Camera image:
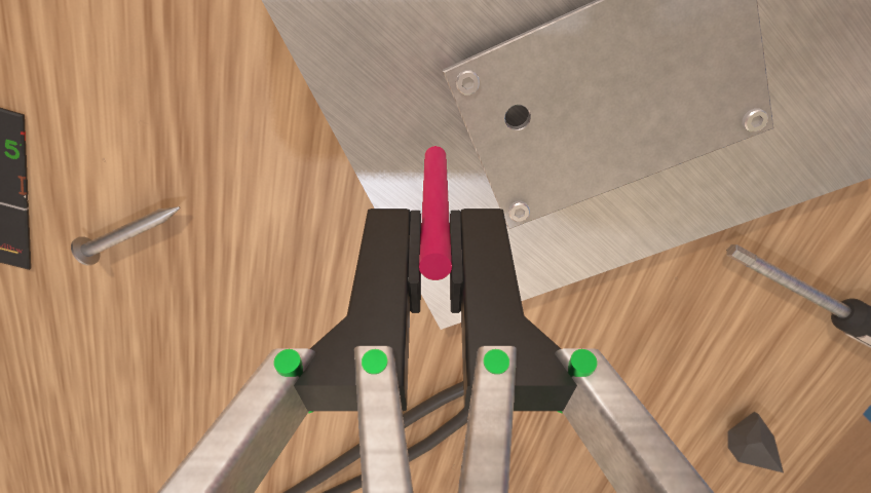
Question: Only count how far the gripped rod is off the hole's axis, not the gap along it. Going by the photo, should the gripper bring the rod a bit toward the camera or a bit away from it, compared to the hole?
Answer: A bit toward the camera, 2.8 mm.
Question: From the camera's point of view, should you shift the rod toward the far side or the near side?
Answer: The near side
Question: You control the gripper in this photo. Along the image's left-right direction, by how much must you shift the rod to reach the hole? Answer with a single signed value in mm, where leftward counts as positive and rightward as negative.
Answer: -26.4 mm
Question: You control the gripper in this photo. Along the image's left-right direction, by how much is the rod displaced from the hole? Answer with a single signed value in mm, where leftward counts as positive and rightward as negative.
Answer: +26.4 mm
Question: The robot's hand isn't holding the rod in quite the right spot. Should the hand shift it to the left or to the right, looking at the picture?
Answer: It should shift it to the right.
